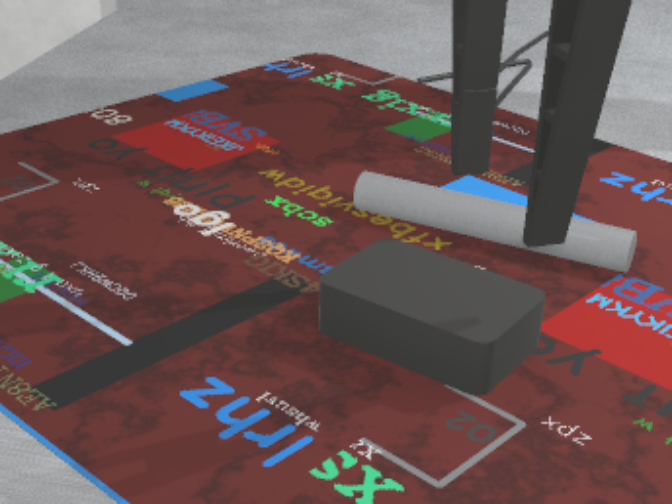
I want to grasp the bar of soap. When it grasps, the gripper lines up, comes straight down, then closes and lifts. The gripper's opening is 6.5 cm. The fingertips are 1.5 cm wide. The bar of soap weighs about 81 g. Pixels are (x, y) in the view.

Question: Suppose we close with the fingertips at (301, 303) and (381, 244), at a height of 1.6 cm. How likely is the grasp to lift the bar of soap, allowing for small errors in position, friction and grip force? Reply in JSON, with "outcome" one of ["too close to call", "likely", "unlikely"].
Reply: {"outcome": "too close to call"}
